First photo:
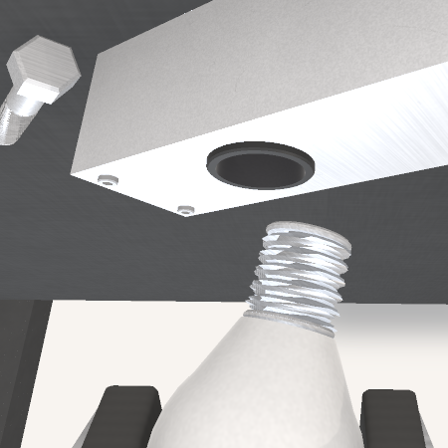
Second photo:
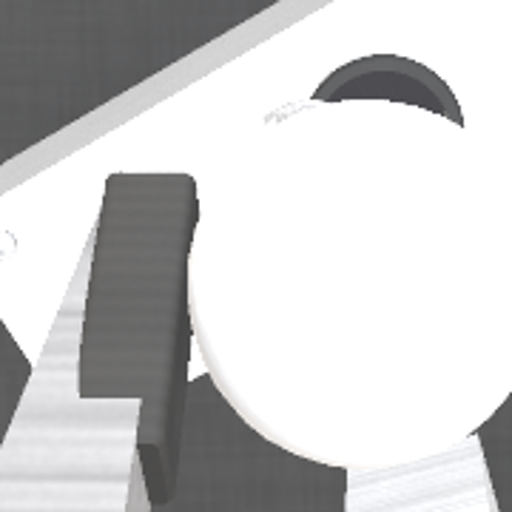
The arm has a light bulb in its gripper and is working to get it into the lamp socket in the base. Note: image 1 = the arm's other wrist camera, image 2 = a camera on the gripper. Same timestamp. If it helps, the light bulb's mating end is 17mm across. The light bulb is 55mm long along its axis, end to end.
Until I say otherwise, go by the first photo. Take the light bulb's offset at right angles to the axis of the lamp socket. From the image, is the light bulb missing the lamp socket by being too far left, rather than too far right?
No

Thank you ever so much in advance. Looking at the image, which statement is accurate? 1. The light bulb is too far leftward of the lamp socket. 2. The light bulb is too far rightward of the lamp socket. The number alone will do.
2

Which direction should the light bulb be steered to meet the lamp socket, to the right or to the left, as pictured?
It should be steered to the left.

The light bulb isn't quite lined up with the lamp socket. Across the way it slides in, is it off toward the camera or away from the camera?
toward

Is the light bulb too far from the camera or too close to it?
Too close to the camera, by 0.6 mm.

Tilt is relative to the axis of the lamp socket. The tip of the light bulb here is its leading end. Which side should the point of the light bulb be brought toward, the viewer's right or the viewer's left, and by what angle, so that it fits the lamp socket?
The viewer's left, 12°
